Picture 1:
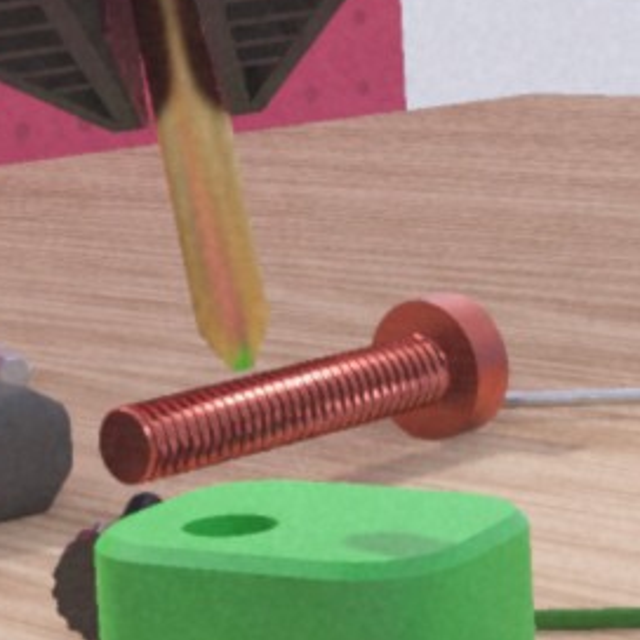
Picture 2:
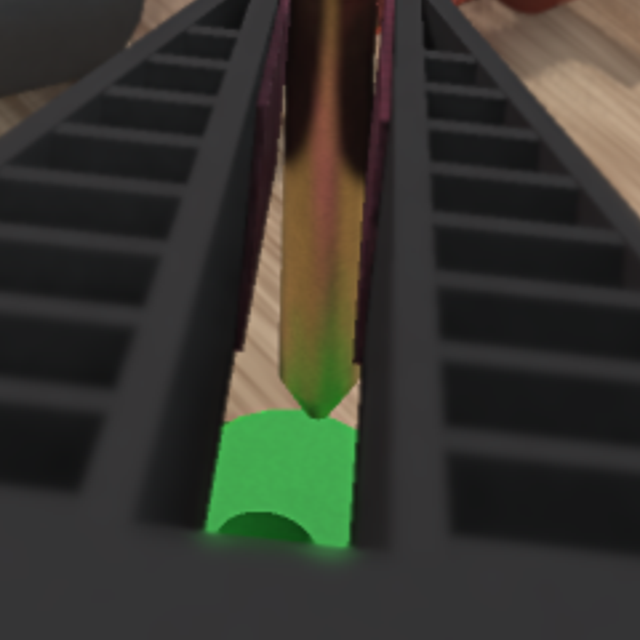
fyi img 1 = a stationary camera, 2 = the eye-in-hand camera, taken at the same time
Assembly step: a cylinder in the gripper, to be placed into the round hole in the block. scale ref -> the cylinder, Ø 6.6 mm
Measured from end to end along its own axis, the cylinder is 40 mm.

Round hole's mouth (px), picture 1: (230, 525)
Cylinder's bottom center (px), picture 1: (243, 369)
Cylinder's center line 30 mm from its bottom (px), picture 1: (175, 37)
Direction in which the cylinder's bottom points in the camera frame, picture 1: [0.20, 0.98, 0.06]
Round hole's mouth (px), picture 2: (265, 549)
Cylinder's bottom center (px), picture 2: (317, 411)
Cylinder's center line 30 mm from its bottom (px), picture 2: (329, 90)
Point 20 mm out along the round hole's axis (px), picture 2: (305, 369)
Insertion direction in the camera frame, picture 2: [-0.16, 0.81, 0.56]
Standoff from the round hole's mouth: 13.5 mm
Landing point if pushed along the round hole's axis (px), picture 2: (290, 530)
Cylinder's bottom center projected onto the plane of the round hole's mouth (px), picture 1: (251, 517)
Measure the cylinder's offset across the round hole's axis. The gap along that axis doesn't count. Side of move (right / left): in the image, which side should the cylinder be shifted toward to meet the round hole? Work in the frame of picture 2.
Left
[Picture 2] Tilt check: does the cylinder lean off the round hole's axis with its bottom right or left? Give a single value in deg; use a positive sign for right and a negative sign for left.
+8.5
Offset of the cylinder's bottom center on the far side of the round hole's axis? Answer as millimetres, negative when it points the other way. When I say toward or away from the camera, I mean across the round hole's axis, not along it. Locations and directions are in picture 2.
+2.8
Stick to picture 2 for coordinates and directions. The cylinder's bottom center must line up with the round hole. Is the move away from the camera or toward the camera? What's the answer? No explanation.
Toward
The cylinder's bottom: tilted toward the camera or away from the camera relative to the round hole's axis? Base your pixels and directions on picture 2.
Toward
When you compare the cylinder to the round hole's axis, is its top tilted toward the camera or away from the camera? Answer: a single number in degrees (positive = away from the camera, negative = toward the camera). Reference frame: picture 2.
+3.3
